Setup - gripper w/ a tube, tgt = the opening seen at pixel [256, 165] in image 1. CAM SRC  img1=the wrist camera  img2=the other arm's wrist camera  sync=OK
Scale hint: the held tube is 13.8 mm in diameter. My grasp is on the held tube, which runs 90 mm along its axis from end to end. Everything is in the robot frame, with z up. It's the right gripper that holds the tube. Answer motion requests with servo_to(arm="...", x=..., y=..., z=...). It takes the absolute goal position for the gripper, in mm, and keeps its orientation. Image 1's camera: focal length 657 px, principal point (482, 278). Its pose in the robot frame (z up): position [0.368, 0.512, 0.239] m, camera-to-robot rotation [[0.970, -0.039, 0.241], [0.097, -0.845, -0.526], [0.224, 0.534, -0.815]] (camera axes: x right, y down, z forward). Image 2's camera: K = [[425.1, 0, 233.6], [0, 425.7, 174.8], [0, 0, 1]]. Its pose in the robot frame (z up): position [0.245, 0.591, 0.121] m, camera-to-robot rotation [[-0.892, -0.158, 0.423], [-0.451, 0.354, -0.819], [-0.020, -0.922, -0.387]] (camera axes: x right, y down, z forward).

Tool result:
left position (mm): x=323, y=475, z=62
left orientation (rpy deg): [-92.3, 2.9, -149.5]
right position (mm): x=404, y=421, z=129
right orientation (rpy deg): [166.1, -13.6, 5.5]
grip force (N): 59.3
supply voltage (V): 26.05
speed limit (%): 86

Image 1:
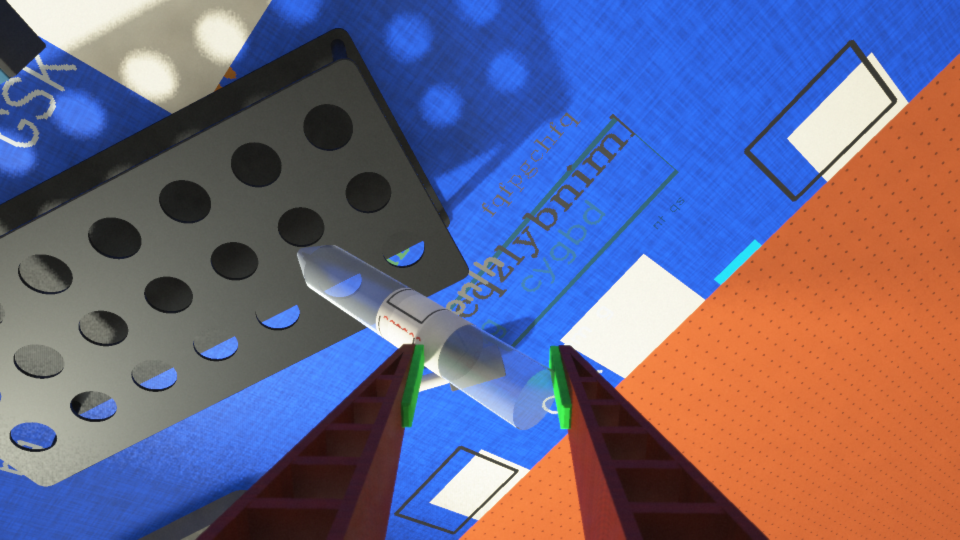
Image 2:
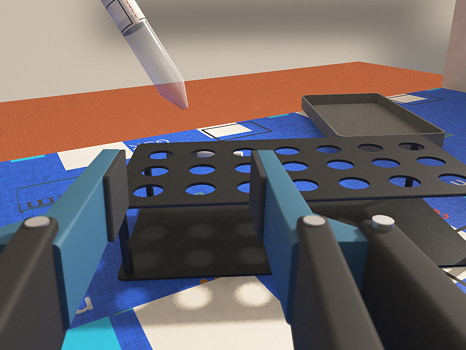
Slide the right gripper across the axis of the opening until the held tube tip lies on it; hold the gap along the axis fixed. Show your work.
Now at x=404, y=421, z=129
Move by x=-14, y=12, z=0
x: 404 - 14 = 390
y: 421 + 12 = 433
z: 129 + 0 = 129
So: servo_to(arm="right", x=390, y=433, z=129)
